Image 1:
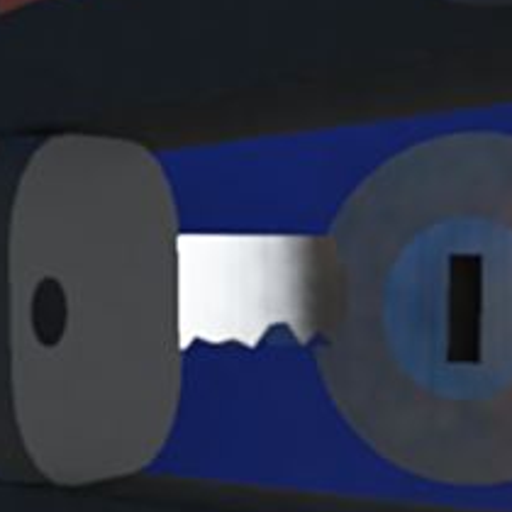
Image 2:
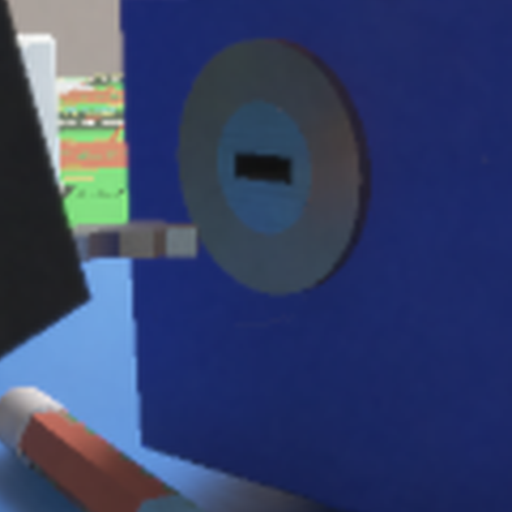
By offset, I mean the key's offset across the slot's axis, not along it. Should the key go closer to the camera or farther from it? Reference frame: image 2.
Closer
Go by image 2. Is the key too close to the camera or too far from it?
Too far
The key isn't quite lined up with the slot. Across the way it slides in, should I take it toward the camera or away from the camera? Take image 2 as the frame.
toward
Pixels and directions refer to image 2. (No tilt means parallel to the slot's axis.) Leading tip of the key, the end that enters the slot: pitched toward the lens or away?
Away
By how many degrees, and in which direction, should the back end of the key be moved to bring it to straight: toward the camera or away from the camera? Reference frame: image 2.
4.6°, away from the camera
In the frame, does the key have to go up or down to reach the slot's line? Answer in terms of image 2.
It has to go up in the frame.
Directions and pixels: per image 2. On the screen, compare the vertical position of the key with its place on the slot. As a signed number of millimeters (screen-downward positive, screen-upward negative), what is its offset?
+5.8 mm
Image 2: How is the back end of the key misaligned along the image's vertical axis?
Tilted up
